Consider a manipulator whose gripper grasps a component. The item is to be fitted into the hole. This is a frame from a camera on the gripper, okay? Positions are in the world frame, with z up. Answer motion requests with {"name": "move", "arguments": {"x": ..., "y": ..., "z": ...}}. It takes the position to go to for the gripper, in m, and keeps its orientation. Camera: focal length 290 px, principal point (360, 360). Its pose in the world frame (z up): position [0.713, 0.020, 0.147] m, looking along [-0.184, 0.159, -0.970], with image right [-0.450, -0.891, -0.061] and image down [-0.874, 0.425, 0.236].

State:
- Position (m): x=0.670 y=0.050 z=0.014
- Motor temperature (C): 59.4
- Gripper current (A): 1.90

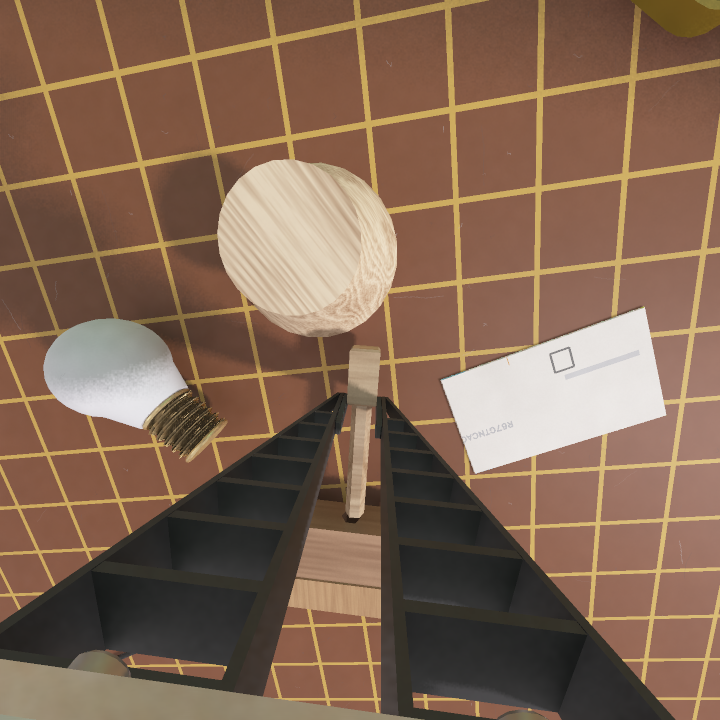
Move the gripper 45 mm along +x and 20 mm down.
{"name": "move", "arguments": {"x": 0.715, "y": 0.050, "z": -0.006}}

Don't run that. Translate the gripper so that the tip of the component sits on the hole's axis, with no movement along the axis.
{"name": "move", "arguments": {"x": 0.671, "y": 0.051, "z": 0.012}}

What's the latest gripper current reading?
1.90 A
